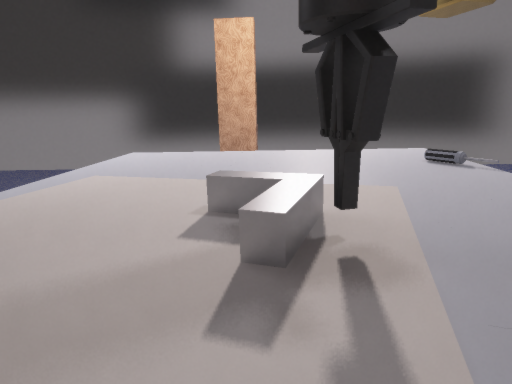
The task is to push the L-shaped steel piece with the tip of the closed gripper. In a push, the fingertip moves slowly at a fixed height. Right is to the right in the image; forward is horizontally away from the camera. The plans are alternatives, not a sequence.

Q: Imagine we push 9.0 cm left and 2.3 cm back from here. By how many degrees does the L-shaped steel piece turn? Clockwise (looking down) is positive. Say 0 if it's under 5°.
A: 37

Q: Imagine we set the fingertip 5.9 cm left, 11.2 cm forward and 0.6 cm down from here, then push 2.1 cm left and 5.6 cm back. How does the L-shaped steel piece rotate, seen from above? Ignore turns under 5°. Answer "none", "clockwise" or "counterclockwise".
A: counterclockwise

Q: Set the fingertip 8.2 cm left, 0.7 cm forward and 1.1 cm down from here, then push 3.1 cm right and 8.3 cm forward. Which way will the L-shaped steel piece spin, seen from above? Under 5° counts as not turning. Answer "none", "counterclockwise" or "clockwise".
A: clockwise
